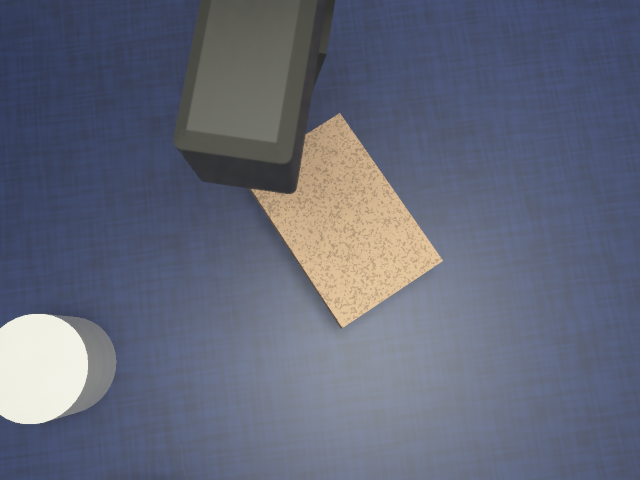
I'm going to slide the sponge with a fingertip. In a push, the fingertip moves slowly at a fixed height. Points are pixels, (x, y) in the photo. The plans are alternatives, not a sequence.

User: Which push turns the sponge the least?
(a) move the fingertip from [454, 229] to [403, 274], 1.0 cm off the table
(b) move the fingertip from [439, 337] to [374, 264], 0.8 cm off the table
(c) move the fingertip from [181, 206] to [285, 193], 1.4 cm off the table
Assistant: (b)

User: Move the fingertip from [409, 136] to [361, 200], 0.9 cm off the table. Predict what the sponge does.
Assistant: It slides along with almost no turn.

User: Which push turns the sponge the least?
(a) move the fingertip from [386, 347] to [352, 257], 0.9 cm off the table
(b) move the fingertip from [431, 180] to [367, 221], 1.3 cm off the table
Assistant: (a)
